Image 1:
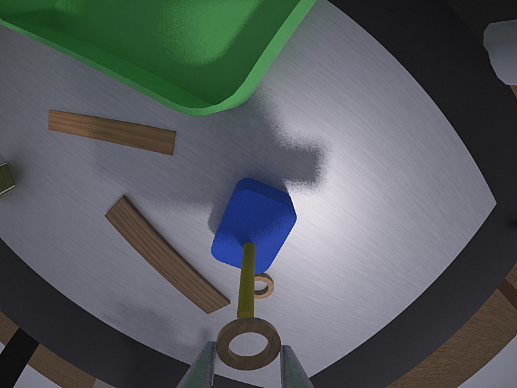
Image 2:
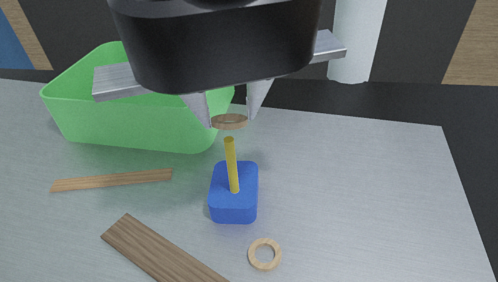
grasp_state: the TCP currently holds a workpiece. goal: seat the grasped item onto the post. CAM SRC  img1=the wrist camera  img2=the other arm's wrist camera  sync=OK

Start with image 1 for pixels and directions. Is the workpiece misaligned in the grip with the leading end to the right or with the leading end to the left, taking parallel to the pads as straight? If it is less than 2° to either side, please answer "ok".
left

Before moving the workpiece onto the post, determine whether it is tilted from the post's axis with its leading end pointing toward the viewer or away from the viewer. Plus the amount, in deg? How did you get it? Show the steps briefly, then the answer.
If it were straight, the workpiece would be seen about 56° from end-on
It's seen about 38° from end-on
Its rear end leans 56 - 38 = 18° toward the viewer, so its leading end points away from the viewer
Answer: 18° away
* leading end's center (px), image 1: (248, 342)
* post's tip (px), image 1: (245, 316)
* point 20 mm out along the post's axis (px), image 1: (243, 355)
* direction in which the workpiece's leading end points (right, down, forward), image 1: [-0.17, -0.06, 0.98]
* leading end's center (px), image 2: (229, 124)
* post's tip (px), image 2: (228, 139)
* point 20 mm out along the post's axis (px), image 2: (226, 115)
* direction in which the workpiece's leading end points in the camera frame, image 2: [0.01, 0.93, 0.36]
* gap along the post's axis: 13.1 mm
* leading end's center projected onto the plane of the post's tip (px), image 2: (230, 139)
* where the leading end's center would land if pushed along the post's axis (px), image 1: (248, 317)
